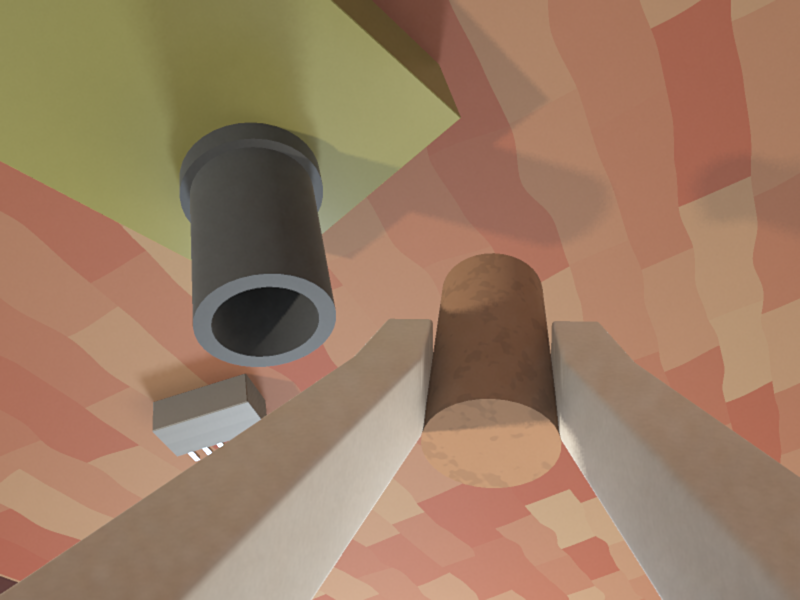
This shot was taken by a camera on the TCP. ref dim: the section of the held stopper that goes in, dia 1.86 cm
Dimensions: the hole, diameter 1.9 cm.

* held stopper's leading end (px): (492, 292)
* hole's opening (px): (265, 323)
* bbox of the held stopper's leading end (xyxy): [442, 253, 542, 329]
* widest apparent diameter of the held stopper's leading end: 100 px
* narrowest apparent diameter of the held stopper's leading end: 76 px
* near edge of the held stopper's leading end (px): (490, 253)
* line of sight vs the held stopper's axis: 40°
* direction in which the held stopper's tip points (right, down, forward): [0.10, -0.65, 0.75]
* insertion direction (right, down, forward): [-0.19, -0.74, 0.65]
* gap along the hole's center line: 0.56 cm
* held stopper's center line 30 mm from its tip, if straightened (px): (546, 440)
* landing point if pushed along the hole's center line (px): (483, 269)
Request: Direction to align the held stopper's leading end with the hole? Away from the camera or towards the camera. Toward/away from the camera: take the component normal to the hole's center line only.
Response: away
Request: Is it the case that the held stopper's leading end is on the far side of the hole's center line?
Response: no
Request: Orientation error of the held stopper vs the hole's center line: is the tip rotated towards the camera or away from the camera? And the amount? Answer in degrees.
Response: away, 10°
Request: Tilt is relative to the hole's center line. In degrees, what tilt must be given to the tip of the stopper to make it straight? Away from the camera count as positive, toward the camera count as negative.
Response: -10°
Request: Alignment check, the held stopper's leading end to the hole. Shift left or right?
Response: left
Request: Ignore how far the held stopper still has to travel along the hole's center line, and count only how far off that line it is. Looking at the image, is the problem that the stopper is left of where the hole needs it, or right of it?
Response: It's right of it.
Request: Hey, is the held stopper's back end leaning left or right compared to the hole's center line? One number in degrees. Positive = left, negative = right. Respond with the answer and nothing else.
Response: 15
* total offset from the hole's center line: 3.99 cm
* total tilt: 18°
